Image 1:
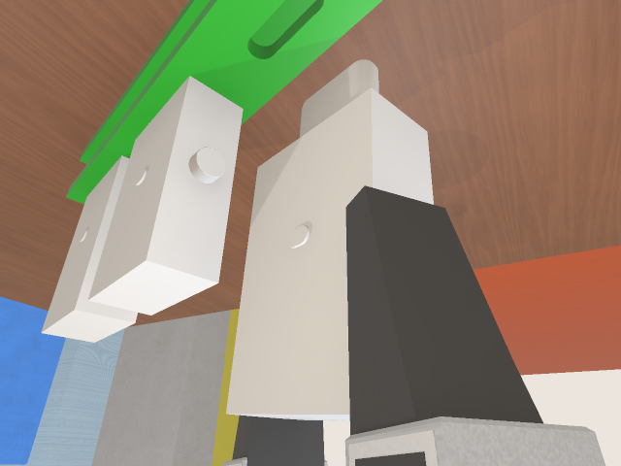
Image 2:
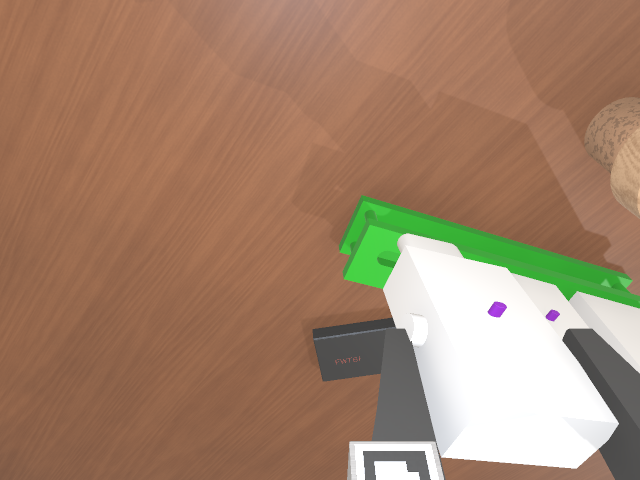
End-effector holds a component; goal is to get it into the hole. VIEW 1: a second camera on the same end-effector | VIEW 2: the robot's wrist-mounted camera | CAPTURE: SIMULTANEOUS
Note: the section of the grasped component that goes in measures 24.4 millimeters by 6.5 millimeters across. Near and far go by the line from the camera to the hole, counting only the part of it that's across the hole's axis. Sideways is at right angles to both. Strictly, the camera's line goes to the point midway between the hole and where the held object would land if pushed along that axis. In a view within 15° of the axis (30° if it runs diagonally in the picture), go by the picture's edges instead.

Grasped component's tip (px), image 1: x=337, y=88
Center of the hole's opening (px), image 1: x=283, y=24
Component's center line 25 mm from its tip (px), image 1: x=335, y=171
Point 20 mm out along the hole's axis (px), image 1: x=278, y=81
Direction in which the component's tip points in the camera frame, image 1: [0.05, -0.90, 0.44]
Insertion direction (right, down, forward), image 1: [0.02, -0.88, 0.48]
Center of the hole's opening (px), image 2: x=406, y=263
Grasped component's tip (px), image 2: x=426, y=245
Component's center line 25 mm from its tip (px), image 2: x=451, y=289
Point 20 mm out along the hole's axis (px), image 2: x=417, y=295
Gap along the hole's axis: 11.2 mm
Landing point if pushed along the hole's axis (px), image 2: x=419, y=229
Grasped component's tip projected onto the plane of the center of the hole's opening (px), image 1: x=337, y=58
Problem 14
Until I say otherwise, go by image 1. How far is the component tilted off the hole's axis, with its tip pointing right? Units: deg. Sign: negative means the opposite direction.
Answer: 1
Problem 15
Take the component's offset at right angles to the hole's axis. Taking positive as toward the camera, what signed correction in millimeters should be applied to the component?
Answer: +9.2 mm
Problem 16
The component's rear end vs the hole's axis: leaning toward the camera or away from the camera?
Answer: Away
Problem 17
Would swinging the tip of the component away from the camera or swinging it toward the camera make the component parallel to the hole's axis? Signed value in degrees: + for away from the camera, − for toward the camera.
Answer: 3
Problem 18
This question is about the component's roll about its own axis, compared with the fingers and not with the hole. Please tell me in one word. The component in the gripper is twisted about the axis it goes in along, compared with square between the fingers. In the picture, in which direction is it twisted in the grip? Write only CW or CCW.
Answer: CW
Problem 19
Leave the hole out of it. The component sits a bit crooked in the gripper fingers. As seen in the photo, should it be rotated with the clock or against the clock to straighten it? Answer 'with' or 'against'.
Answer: against
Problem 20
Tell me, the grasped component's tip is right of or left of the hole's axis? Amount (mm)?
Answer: 14.1 mm right
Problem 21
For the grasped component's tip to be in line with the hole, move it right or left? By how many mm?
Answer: 14.1 mm left
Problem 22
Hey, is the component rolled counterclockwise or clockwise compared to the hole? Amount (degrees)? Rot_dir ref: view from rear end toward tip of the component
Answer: 1° counterclockwise
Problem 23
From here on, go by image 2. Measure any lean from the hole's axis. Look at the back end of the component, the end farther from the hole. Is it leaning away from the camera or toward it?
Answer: Away
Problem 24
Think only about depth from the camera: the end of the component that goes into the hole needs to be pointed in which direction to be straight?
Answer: Away from the camera
